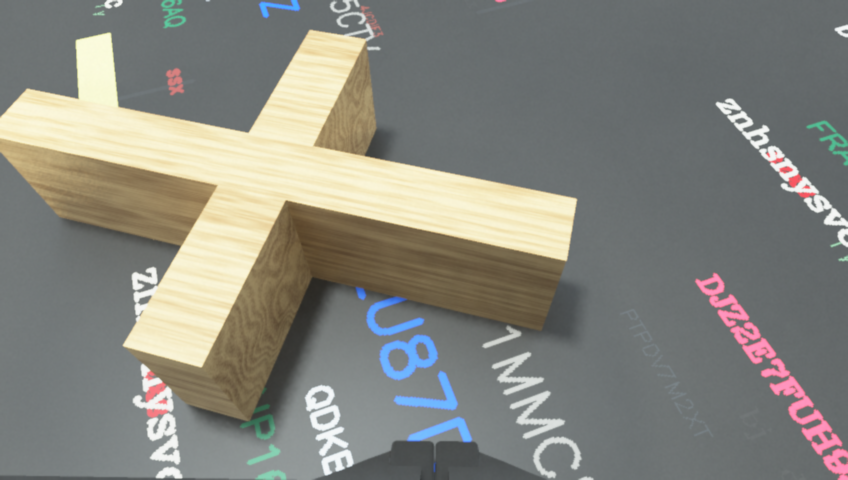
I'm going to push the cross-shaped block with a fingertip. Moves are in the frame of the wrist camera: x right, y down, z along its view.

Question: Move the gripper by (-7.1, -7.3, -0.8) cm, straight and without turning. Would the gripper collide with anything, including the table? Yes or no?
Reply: Yes

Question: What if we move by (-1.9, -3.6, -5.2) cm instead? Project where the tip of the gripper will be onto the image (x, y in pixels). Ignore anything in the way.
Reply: (276, 314)
